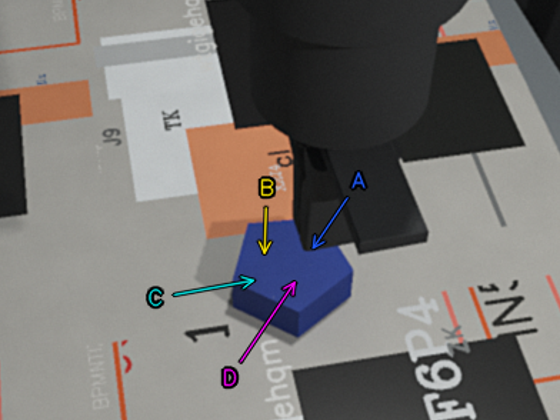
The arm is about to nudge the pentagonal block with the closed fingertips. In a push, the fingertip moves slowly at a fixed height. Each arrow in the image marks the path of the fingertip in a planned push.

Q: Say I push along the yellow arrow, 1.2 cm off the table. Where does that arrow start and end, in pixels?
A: From (266, 207) to (264, 252)

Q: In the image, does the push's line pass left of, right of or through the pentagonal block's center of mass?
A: Left of it

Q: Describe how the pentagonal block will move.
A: It slides, and turns counterclockwise by about 10° (seen from above).
